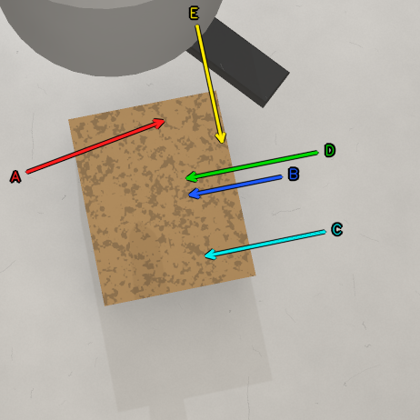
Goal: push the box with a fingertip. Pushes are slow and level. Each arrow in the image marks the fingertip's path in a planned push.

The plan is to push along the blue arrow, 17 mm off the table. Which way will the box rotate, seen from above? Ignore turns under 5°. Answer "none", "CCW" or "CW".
none
